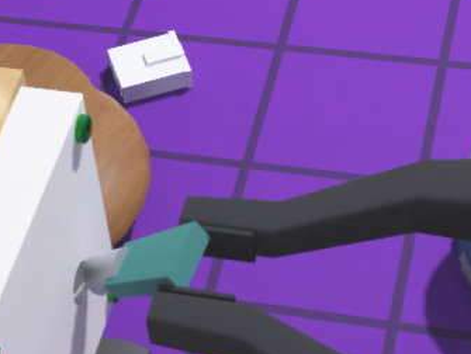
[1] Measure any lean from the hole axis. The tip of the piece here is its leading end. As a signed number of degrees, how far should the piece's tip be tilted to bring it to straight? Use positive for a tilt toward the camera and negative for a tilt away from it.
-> +31°

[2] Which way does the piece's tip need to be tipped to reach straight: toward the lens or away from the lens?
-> Toward the lens, by 31°.

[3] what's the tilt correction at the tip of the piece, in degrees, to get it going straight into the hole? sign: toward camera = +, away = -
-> +31°

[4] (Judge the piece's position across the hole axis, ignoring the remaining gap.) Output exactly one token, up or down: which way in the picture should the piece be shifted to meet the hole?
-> down

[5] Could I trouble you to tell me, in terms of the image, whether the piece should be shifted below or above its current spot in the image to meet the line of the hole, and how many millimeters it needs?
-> Below, 2.5 mm

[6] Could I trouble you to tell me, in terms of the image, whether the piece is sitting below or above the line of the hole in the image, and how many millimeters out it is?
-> Above, 2.5 mm

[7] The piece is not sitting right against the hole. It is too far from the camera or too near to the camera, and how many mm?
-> Too far from the camera, by 3.5 mm.

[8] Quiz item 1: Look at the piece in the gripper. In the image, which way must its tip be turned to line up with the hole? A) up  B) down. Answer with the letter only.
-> A

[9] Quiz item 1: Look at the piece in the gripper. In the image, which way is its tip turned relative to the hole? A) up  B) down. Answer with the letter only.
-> B

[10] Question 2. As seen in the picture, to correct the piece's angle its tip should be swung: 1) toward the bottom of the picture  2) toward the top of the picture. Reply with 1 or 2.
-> 2
